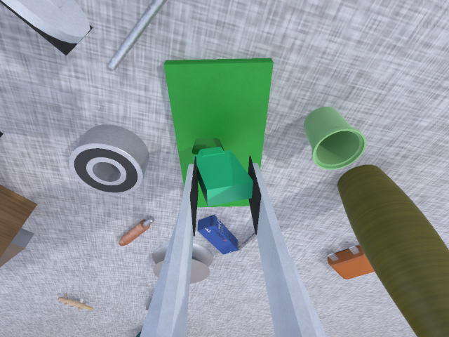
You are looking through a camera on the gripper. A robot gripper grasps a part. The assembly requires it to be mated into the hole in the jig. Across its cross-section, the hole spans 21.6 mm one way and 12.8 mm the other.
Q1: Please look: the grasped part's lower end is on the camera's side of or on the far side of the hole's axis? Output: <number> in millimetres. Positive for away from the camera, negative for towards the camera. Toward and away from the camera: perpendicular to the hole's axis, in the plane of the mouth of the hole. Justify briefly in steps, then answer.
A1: Tip at (210, 155), hole at (207, 146)
Gap along the axis ≈ 9.6 mm
Pushed straight in, it lands at (210, 146)
Its miss has a component of 0.2 px towards the camera
Scale that way ≈ 1.24 px/mm
Offset = 0.2 / 1.24 = 0.2 mm
Answer: -0.2

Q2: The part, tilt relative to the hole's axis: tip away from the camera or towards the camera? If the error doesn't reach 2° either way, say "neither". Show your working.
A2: Tip at (210, 155)
30 mm back along its center line: (224, 182)
If it were straight, that would be at (209, 191)
The difference has a component of 7.2 px towards the camera
At about 1.33 px/mm, that's 7.2 / 1.33 = 5.4 mm
Its back end leans asin(5.4 / 30) = 10° that way, so its tip points away from the camera
Answer: away

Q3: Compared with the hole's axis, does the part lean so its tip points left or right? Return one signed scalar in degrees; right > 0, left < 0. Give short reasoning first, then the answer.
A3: Tip at (210, 155)
30 mm back along its center line: (224, 182)
If it were straight, that would be at (209, 191)
The difference has a component of 14.4 px right
At about 1.91 px/mm, that's 14.4 / 1.91 = 7.5 mm
Its back end leans asin(7.5 / 30) = 14° that way, so its tip points left
Answer: -14
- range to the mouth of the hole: 15.9 cm
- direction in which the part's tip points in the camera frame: [-0.28, -0.51, 0.81]
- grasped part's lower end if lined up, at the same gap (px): (207, 155)
